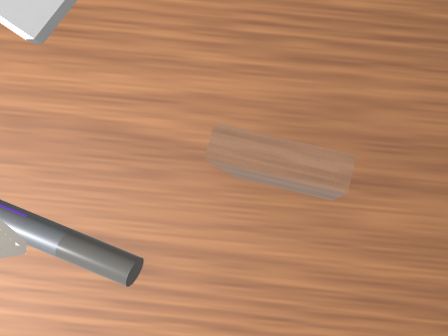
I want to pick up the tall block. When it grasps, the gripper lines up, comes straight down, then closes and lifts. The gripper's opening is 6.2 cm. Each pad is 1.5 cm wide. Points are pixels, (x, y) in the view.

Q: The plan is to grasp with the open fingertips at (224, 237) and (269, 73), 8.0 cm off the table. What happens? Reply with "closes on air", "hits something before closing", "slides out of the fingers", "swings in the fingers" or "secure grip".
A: closes on air
